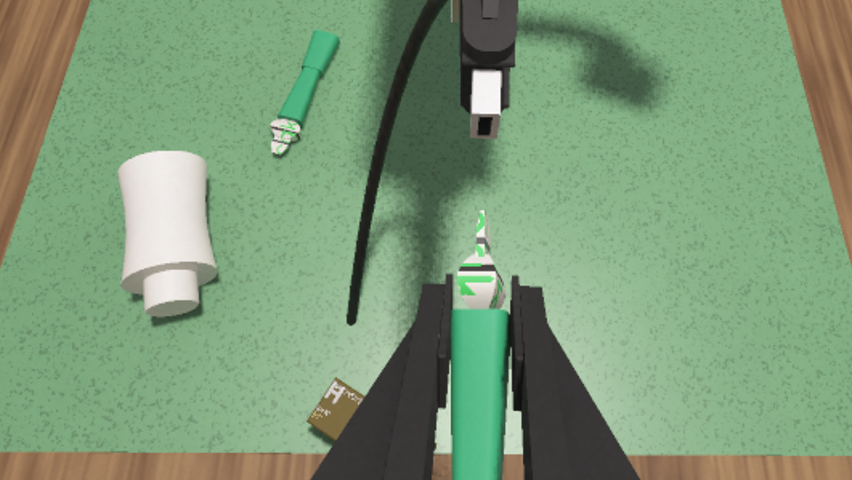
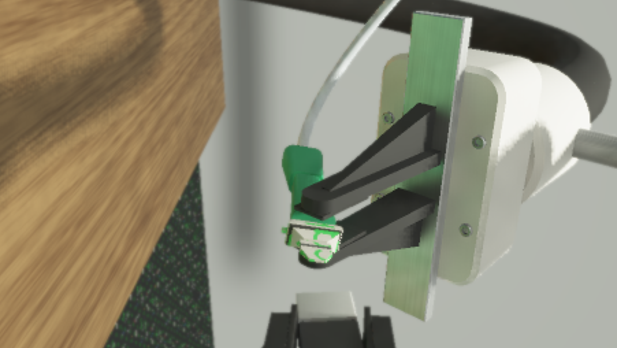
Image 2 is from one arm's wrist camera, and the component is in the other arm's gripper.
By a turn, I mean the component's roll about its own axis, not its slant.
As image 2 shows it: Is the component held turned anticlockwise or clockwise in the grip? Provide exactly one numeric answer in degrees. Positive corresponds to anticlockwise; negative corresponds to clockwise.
-8

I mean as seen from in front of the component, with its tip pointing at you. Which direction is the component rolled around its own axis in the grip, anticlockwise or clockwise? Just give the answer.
Clockwise

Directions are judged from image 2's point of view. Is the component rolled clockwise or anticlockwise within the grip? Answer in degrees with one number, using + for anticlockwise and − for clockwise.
-8
